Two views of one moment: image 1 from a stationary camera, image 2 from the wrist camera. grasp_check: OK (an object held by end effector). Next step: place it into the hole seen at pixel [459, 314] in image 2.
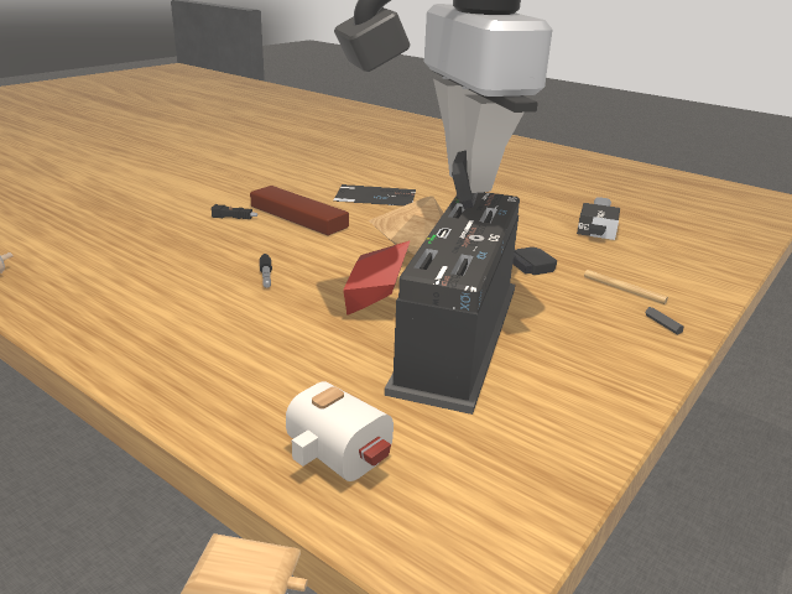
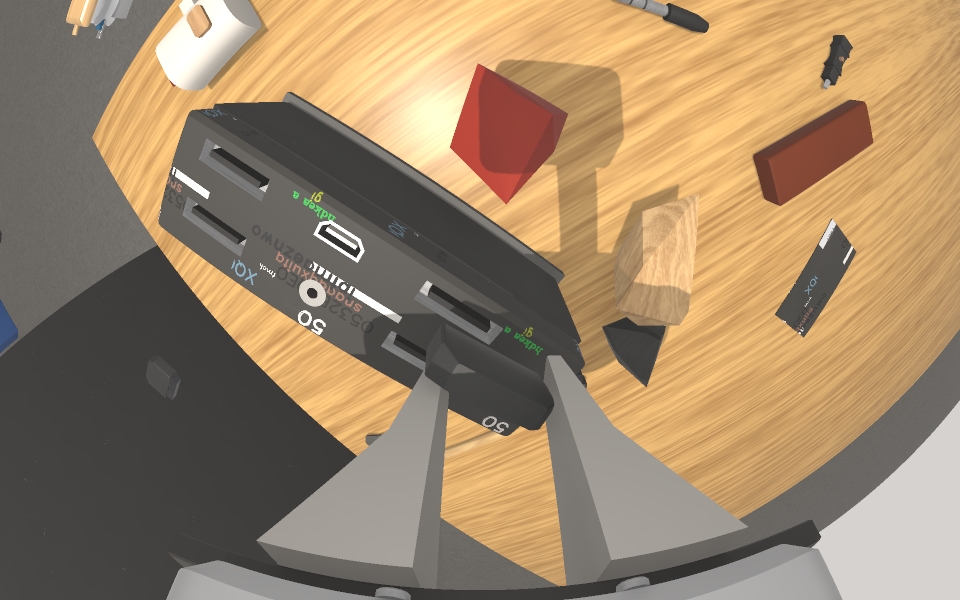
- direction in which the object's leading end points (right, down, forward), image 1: [0.28, 0.85, 0.45]
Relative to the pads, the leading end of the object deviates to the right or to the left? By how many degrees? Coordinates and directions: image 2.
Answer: left, 6.3°
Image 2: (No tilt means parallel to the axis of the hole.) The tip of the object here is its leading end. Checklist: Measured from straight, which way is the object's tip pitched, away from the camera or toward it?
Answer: The tip is pitched 17.4° away from the camera.
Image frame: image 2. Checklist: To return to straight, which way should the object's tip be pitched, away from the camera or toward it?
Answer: The tip should be pitched 17.4° toward the camera.
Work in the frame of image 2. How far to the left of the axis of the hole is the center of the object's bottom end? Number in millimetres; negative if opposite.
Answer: -7.7
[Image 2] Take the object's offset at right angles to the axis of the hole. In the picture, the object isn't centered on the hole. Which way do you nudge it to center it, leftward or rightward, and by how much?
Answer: Leftward, 7.7 mm
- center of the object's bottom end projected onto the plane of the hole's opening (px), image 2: (481, 348)
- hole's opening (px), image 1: (457, 210)
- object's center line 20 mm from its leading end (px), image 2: (489, 378)
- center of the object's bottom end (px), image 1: (471, 200)
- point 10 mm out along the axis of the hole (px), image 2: (457, 330)
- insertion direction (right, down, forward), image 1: [-0.04, 0.88, 0.47]
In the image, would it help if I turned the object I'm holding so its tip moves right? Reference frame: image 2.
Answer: Yes
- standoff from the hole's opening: 4.2 mm
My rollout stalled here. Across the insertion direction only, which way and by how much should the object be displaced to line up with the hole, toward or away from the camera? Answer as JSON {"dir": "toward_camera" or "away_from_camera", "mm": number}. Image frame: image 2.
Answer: {"dir": "toward_camera", "mm": 13.0}
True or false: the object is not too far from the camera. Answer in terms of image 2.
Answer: False
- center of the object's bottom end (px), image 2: (481, 355)
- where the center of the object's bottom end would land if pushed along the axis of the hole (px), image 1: (470, 205)
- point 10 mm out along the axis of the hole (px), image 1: (458, 197)
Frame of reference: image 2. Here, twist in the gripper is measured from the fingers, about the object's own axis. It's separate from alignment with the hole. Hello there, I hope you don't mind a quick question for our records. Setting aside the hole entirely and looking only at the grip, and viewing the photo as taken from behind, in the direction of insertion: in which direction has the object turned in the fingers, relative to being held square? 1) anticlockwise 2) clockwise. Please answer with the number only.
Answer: 2
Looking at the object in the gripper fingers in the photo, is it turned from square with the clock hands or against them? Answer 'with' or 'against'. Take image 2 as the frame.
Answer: with
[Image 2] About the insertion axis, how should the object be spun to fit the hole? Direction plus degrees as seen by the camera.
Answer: CW 4.1°
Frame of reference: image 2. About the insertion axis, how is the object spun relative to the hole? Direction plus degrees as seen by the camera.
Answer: CCW 4.1°
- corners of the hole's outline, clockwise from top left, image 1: (456, 203), (467, 204), (458, 218), (447, 216)
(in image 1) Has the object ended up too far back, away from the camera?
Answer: Yes
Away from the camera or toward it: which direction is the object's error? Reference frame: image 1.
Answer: Away from the camera.
